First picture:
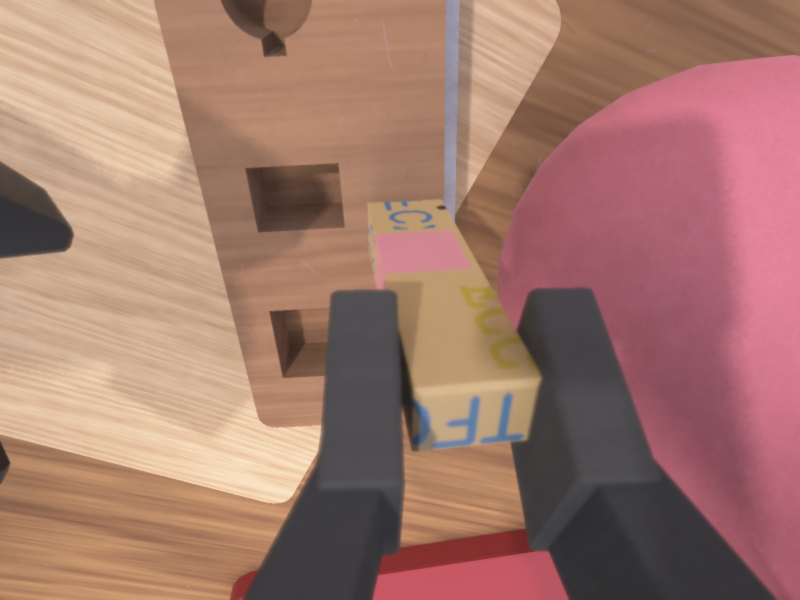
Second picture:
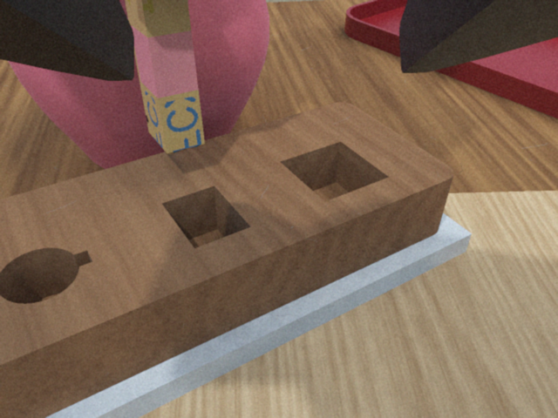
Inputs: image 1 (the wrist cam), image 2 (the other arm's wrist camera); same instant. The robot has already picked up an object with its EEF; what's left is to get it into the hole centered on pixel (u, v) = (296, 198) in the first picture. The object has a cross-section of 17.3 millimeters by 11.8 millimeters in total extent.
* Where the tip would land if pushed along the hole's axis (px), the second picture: (179, 167)
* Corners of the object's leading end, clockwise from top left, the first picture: (371, 204), (436, 201), (434, 240), (371, 243)
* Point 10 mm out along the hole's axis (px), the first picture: (291, 215)
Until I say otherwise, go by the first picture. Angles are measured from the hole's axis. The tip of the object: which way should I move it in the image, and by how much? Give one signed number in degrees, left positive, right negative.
-6°
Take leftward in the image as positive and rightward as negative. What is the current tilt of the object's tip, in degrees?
6°
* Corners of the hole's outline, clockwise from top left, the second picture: (161, 203), (214, 185), (251, 226), (194, 248)
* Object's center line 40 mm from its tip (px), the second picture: (155, 3)
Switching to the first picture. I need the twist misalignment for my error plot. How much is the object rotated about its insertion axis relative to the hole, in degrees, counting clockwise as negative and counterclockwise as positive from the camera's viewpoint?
-3°
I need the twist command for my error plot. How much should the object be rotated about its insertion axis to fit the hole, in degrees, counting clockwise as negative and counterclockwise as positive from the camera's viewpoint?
3°
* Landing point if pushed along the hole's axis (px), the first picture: (401, 206)
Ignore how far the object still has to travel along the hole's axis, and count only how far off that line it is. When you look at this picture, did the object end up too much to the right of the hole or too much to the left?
right
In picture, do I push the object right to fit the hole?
No
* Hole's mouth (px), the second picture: (205, 214)
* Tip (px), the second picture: (176, 140)
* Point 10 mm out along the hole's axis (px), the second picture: (202, 186)
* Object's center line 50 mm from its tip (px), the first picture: (451, 352)
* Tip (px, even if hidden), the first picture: (403, 223)
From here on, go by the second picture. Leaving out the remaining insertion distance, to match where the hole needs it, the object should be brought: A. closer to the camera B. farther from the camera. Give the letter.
A
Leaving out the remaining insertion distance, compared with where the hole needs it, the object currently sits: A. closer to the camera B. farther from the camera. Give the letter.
B
